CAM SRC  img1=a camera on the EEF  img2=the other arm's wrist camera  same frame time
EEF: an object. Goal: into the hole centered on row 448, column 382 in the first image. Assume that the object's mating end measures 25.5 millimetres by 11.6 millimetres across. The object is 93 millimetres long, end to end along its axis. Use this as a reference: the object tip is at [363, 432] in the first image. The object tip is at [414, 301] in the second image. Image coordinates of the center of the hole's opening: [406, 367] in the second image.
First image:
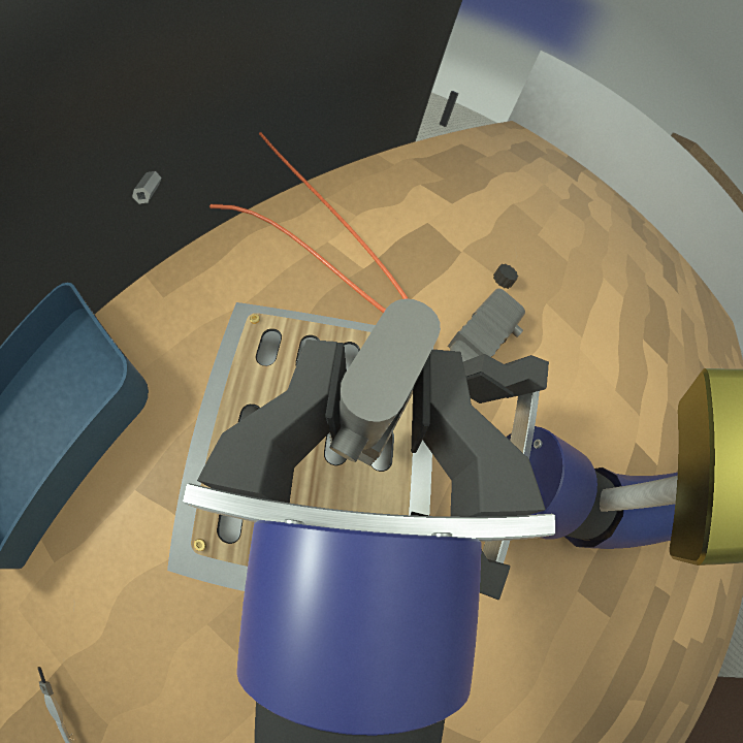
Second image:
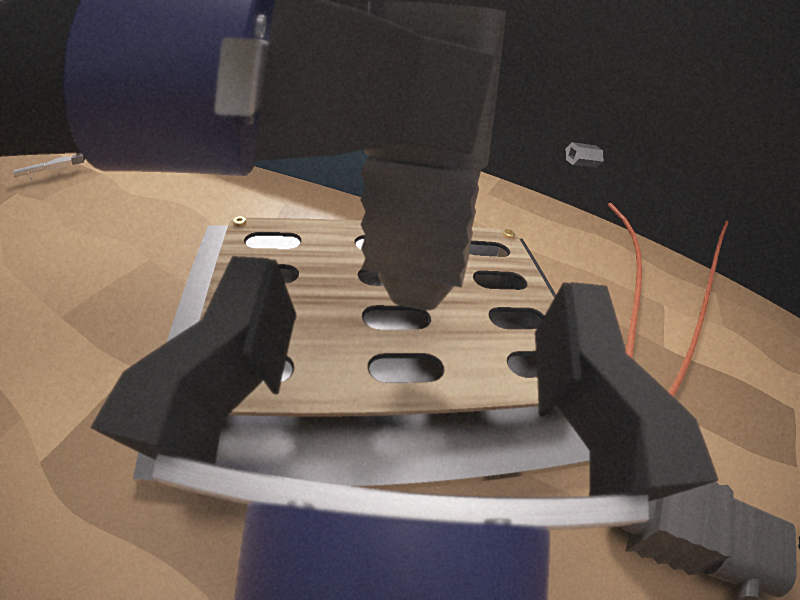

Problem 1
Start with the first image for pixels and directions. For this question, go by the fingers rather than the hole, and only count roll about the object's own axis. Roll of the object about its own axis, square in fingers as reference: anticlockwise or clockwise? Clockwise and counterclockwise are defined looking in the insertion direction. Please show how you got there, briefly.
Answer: Across its tip, its midline runs from [357, 429] to [370, 436]
Square in the fingers, that would run from [356, 431] to [371, 433]
So it's rolled about 23° clockwise
=> clockwise
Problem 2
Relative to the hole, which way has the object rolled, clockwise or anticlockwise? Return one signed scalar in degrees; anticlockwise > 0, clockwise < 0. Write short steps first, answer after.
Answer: Across its tip, its midline runs from [357, 429] to [370, 436]
Matched to the hole, that would run from [356, 431] to [371, 433]
So it's rolled about 22° clockwise
=> -22
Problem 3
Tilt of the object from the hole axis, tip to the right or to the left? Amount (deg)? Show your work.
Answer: Tip at [363, 432]
50 mm back along its center line: [374, 405]
If it were straight, that would be at [386, 395]
The difference has a component of 12.2 px to the left
At about 2.71 px/mm, that's 12.2 / 2.71 = 4.5 mm
Its back end leans asin(4.5 / 50) = 5° that way, so its tip points to the right
=> right, 5°
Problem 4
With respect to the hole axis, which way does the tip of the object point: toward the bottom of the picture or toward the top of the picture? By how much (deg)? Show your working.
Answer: Tip at [363, 432]
50 mm back along its center line: [374, 405]
If it were straight, that would be at [386, 395]
The difference has a component of 10.6 px toward the bottom of the picture
At about 2.57 px/mm, that's 10.6 / 2.57 = 4.1 mm
Its back end leans asin(4.1 / 50) = 5° that way, so its tip points toward the top of the picture
=> up, 5°
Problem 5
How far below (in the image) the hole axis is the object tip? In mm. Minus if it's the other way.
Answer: -3.1
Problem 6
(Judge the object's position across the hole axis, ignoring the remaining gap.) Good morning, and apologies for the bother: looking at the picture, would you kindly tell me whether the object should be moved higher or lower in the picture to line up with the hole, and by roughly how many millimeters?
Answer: Lower, by 3.1 mm
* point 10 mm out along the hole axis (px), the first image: [386, 443]
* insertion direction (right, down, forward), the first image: [-0.19, 0.44, 0.88]
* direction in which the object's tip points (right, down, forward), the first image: [-0.10, 0.37, 0.92]
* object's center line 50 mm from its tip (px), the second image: [425, 158]
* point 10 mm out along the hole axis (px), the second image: [411, 348]
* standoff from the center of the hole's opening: 18.4 mm
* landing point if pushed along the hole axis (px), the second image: [406, 338]
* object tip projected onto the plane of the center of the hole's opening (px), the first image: [358, 441]
